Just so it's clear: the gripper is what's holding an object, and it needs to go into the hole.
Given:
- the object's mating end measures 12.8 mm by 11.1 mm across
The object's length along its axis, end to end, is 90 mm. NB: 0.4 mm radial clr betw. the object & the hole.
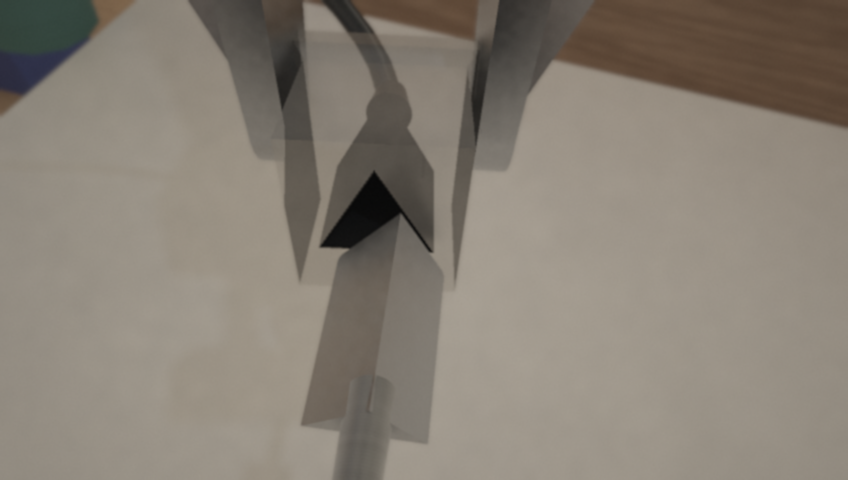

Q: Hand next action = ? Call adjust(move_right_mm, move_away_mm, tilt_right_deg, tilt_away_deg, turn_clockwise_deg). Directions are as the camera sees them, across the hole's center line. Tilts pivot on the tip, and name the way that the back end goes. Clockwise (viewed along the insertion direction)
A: adjust(-2.4, -0.2, 4, -14, -6)
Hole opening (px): [375, 226]
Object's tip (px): [394, 248]
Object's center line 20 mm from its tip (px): [365, 432]
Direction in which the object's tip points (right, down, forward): [0.12, -0.85, 0.52]
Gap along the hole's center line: 3 mm
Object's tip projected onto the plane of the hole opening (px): [396, 229]
